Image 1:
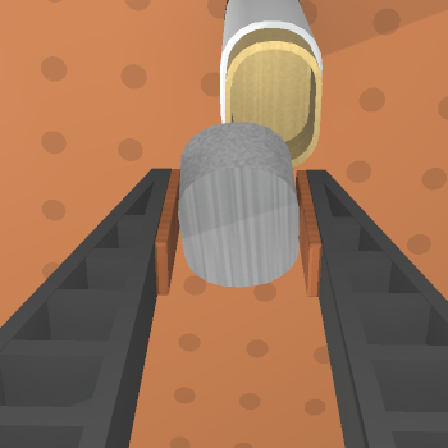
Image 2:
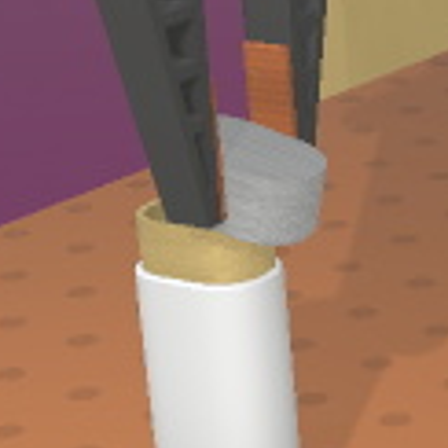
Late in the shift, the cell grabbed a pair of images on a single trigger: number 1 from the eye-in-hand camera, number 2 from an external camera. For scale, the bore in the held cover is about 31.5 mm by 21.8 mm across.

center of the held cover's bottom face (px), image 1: [237, 182]
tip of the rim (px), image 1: [273, 108]
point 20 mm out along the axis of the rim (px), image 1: [277, 143]
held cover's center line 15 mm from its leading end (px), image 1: [239, 229]
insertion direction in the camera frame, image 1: [0.02, -0.36, 0.93]
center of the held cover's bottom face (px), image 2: [239, 212]
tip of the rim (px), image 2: [203, 212]
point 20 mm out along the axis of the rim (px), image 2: [194, 127]
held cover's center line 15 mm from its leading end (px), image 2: [249, 150]
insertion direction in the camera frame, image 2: [0.01, 0.92, 0.40]
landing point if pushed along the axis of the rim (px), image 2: [241, 232]
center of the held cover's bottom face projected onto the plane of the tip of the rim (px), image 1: [237, 173]
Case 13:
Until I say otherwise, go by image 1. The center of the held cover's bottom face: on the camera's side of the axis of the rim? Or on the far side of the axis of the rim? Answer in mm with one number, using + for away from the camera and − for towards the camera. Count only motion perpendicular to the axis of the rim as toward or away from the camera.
+16
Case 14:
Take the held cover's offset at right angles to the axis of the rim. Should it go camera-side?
Yes.
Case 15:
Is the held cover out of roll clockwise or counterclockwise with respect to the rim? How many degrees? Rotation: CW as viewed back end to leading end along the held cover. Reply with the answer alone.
counterclockwise, 4 deg
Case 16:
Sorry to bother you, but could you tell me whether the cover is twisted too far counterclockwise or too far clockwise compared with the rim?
Counterclockwise
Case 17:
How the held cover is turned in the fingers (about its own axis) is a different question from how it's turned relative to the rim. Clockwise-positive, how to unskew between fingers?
+4°
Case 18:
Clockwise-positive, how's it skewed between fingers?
-4°
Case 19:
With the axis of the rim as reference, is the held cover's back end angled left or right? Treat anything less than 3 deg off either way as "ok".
ok
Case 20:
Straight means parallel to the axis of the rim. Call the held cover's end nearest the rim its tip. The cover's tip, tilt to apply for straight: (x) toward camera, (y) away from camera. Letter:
y
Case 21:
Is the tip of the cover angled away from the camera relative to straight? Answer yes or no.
no
